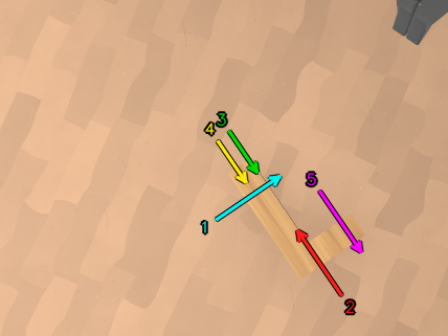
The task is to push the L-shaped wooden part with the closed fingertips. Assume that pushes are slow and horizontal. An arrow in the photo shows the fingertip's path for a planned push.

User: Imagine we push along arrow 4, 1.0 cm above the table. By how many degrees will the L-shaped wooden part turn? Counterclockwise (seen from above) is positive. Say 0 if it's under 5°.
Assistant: 0
